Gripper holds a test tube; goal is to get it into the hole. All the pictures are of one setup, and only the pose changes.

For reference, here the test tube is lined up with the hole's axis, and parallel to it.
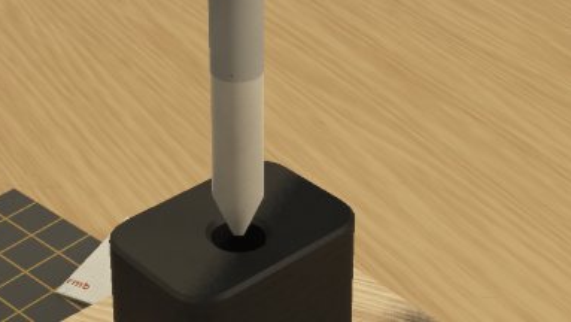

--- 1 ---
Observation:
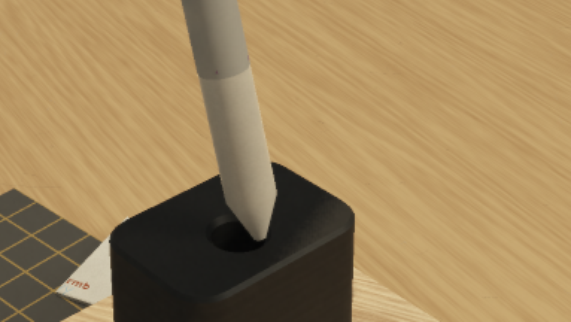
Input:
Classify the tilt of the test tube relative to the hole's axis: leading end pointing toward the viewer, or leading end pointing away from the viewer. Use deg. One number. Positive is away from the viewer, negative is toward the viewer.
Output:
-6
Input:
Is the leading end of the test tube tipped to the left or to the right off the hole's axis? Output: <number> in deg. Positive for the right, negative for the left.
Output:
11
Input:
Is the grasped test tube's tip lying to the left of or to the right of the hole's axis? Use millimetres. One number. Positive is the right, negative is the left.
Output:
6.1
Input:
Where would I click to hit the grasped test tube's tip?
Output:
(259, 237)
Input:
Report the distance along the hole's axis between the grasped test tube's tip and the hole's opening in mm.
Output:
0.5 mm

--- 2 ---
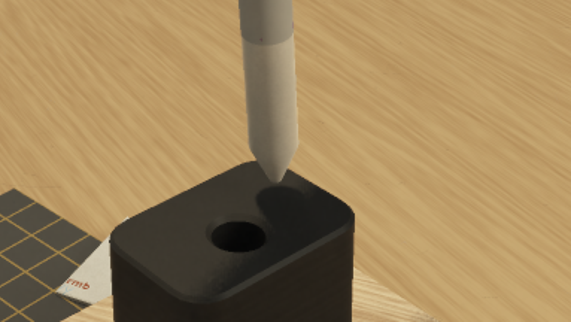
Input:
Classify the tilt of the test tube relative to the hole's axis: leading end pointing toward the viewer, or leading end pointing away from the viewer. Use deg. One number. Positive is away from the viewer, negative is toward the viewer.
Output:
6
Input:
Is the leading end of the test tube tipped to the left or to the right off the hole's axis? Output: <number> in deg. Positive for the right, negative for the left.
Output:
3
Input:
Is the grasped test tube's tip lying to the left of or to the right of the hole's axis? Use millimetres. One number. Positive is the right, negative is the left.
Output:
10.8
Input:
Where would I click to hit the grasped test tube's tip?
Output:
(275, 178)
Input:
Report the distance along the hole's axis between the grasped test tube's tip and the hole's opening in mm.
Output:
5.4 mm

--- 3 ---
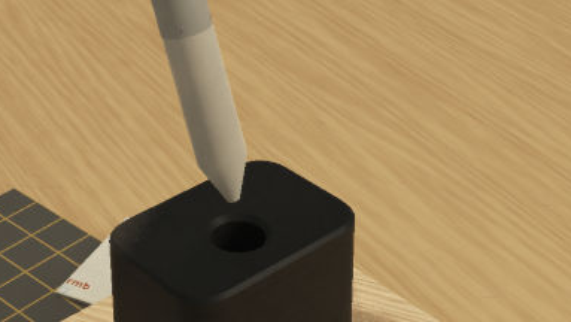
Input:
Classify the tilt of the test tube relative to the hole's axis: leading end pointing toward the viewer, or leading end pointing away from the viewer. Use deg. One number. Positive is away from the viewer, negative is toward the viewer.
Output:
-8
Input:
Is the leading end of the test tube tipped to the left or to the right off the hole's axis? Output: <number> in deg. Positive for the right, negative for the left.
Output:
13
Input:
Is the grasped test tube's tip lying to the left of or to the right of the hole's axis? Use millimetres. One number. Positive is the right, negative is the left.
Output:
-1.3
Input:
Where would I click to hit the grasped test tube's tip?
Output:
(233, 199)
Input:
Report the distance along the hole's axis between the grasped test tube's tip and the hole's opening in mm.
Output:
10.3 mm

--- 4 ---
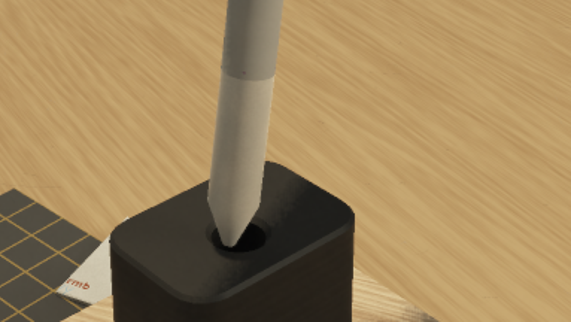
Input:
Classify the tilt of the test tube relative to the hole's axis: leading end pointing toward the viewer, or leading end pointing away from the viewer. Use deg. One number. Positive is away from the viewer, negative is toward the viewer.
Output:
-7
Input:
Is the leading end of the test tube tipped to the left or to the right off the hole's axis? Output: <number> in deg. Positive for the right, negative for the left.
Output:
-6
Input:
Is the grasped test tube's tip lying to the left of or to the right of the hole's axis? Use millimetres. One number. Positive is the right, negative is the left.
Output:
-2.8
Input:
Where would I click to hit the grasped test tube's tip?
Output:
(228, 243)
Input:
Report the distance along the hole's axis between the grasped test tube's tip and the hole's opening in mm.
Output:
0.6 mm

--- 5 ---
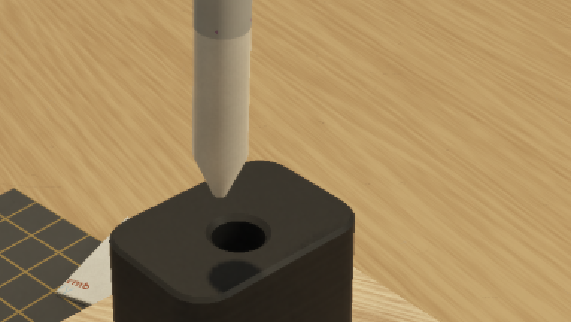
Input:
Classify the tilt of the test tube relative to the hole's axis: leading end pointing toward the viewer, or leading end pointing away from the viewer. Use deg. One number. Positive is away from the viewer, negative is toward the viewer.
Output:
4
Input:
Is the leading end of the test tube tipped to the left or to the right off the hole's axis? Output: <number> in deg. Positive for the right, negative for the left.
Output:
-2
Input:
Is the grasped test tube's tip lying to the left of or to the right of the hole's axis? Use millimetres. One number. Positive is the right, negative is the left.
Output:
-5.1
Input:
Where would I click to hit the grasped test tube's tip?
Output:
(219, 193)
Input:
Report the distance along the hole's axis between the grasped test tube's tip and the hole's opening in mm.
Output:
23.8 mm

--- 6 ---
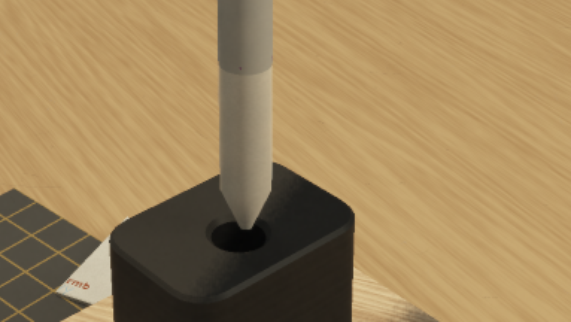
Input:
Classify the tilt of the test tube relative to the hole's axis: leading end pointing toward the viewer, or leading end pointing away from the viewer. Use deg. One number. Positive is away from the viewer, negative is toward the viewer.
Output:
-1
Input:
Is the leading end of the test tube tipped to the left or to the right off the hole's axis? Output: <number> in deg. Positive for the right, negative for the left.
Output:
0
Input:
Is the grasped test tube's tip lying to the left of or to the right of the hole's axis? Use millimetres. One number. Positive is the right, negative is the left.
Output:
2.1
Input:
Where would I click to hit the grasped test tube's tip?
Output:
(245, 226)
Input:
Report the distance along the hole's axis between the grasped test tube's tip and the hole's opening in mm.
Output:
1.6 mm

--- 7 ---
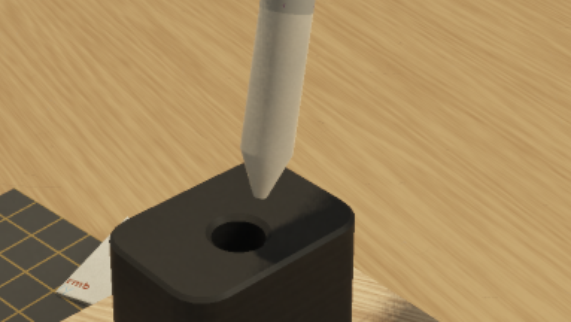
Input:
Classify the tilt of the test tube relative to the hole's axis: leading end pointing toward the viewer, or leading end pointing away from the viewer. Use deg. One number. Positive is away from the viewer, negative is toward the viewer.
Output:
-16
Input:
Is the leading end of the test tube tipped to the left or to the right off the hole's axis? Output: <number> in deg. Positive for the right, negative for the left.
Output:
-8
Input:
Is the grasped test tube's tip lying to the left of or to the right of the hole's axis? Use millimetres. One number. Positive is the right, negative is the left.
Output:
6.1
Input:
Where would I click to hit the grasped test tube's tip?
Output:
(260, 196)
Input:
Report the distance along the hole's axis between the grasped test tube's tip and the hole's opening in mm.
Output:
17.7 mm
